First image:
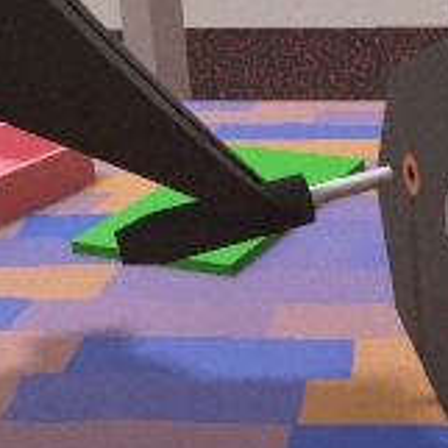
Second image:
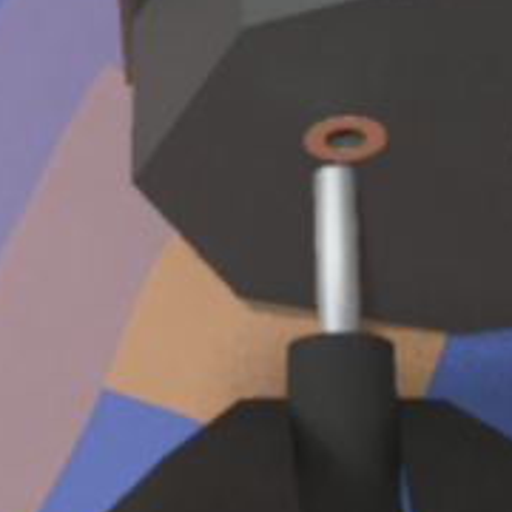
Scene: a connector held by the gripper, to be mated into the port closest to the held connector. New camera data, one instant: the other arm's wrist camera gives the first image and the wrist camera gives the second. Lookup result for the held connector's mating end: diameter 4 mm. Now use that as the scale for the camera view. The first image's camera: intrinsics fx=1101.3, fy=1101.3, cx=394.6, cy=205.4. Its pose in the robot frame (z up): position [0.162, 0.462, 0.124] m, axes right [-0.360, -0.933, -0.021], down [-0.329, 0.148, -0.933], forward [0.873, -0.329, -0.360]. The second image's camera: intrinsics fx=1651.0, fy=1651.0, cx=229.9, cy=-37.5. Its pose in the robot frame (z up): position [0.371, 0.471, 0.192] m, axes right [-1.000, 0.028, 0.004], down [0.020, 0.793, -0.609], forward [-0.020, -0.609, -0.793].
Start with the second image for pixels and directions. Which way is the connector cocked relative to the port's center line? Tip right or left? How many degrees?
right, 2.3°

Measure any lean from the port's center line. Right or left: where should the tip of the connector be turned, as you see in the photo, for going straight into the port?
left

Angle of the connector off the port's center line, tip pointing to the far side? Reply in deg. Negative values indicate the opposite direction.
-7.3

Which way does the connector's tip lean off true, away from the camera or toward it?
Toward

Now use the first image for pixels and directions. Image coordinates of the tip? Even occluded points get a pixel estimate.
(392, 174)

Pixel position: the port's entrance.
(411, 174)

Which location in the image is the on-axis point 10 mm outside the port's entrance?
(364, 181)

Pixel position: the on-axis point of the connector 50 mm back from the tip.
(147, 241)

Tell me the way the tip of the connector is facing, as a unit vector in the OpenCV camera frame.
[0.93, -0.26, 0.25]

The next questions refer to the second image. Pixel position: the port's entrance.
(345, 138)

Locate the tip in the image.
(334, 169)

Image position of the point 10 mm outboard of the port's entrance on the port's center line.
(352, 227)

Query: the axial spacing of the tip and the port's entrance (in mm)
4 mm

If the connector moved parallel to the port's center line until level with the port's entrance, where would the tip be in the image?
(332, 138)

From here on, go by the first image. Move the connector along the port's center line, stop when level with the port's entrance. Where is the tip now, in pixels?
(408, 172)

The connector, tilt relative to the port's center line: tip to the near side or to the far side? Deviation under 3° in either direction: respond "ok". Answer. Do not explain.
near side
